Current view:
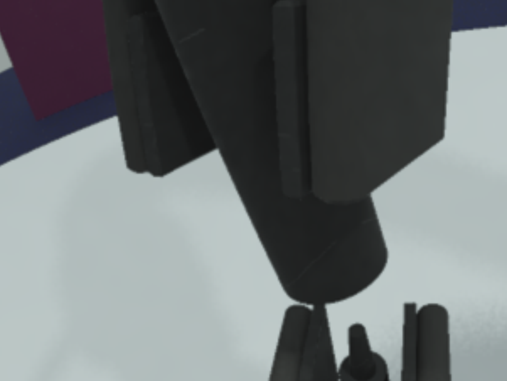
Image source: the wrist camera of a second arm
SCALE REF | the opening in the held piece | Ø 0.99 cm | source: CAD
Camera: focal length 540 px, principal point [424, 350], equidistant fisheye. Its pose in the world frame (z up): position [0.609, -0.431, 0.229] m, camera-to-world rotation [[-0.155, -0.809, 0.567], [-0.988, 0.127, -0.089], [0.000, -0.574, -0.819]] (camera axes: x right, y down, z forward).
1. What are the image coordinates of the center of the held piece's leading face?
[334, 267]

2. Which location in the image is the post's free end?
[356, 330]

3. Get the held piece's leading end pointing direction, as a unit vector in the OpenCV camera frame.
[0.18, 0.65, 0.74]

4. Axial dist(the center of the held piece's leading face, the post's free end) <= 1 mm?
No

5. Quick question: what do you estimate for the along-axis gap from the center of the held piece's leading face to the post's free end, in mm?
12.7 mm

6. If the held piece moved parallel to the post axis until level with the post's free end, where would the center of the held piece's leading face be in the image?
[346, 332]

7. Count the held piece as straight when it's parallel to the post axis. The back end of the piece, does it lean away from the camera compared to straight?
Yes

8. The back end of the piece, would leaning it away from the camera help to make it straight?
No

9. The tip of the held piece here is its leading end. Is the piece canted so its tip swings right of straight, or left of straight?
Right

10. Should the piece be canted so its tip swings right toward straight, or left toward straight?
Left

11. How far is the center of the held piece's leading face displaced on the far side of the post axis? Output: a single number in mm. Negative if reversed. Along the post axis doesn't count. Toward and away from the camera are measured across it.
-0.2

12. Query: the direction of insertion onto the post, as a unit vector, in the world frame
[-0.02, 0.00, -1.00]

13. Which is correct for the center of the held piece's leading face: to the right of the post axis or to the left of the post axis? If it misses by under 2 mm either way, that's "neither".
neither

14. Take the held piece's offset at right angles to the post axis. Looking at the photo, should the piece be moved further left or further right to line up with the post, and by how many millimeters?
Further right, 1.5 mm

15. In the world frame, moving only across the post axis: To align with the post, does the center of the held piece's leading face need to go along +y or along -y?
-y

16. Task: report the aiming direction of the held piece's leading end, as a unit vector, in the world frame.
[-0.13, -0.17, -0.98]

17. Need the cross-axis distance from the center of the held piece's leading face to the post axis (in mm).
1.5 mm

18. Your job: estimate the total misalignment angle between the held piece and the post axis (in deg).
12°
